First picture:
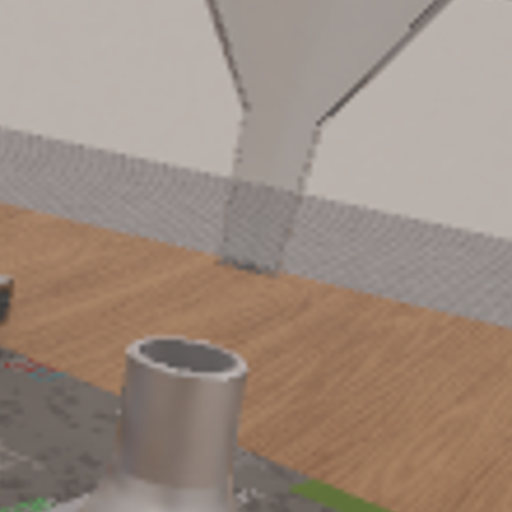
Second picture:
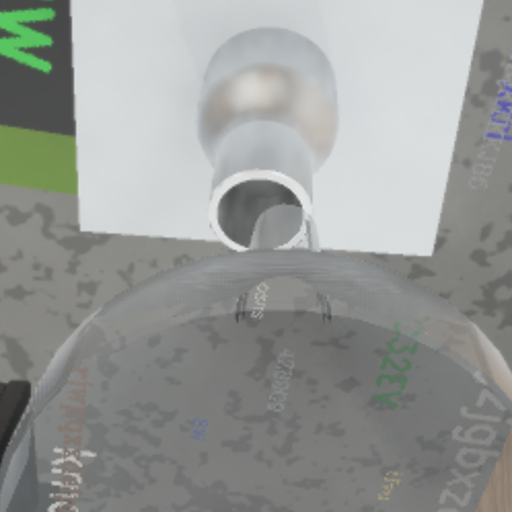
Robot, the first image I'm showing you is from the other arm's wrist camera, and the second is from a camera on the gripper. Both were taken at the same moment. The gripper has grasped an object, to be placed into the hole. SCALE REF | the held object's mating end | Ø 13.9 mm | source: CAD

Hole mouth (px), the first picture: [188, 355]
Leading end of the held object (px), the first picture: [247, 269]
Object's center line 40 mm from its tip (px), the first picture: [300, 43]
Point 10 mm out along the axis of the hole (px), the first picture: [196, 299]
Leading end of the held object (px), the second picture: [285, 233]
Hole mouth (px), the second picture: [260, 215]
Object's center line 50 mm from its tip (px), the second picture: [280, 419]
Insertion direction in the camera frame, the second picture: [0.00, -0.47, 0.89]
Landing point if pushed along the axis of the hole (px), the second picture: [287, 184]
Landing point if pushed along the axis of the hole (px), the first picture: [234, 355]

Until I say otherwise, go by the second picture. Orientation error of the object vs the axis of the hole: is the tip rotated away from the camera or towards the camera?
Away

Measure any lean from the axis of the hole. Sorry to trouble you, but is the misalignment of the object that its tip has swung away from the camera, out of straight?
Yes

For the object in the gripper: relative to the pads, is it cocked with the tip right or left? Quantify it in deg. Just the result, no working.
0 degrees

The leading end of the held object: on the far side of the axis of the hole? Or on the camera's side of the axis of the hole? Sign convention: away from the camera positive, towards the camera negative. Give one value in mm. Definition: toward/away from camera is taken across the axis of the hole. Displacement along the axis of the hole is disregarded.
-7.6

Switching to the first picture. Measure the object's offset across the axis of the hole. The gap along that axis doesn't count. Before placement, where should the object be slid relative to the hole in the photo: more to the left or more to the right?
It should be slid more to the left.

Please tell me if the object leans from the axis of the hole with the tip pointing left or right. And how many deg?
Left, 5 degrees

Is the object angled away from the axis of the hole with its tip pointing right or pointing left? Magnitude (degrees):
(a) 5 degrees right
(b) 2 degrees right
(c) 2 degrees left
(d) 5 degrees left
d
